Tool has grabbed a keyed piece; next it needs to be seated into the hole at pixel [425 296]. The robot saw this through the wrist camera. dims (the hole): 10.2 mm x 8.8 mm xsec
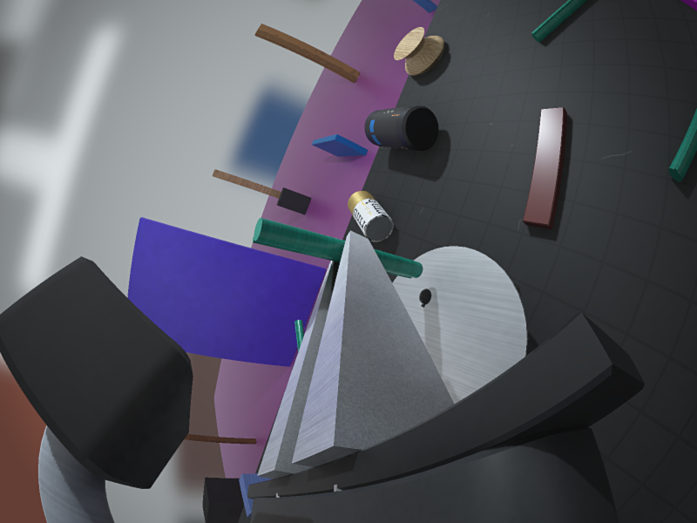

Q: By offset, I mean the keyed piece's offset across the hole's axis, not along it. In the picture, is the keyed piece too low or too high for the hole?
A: It's too high in the picture.
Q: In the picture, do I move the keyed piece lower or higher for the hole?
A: Move it lower in the picture.
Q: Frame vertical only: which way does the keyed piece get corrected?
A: Toward the bottom
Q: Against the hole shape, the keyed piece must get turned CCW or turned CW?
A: CCW
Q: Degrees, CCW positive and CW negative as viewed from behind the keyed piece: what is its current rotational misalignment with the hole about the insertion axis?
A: -42°
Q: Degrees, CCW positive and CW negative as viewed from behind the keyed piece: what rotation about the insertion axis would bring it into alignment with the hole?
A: 42°
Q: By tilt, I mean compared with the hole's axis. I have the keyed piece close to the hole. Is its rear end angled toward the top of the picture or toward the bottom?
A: Bottom
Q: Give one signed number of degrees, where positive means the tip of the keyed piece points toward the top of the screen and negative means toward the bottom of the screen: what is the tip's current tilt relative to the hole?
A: 3
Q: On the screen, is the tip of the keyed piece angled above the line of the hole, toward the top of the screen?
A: Yes
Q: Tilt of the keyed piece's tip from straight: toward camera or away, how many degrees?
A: Away, 4°
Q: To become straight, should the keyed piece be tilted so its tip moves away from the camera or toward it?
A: It should be tilted so its tip moves toward the camera.
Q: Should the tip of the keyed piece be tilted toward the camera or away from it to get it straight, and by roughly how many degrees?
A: Toward the camera, 4°
